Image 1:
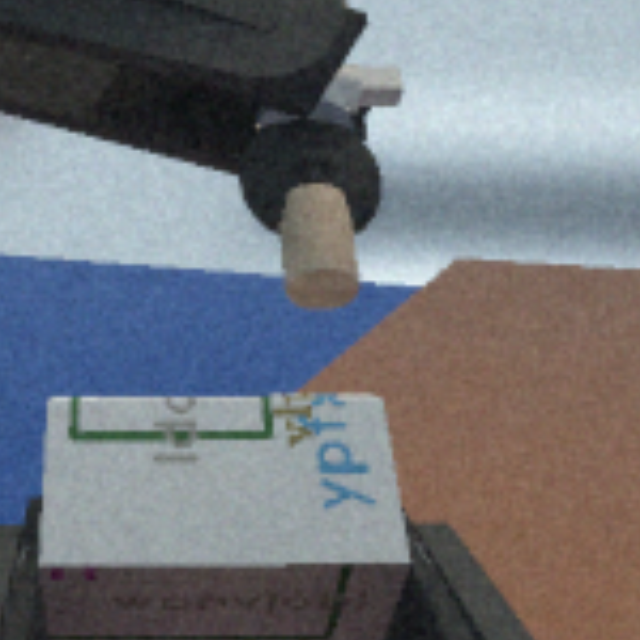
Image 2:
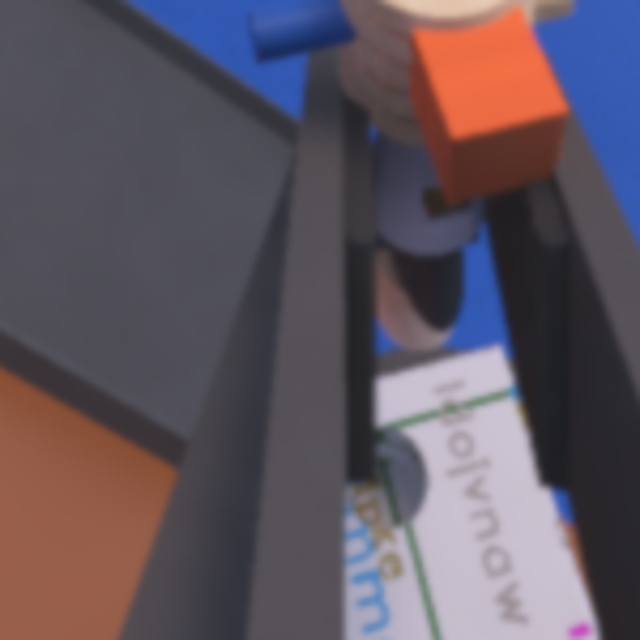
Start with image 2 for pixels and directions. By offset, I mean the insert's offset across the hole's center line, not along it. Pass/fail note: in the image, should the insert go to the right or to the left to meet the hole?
To the left

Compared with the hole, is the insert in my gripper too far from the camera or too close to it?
It's too far from the camera.

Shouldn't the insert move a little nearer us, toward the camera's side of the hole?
Yes

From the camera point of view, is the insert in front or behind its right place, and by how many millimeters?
Behind, 9.2 mm
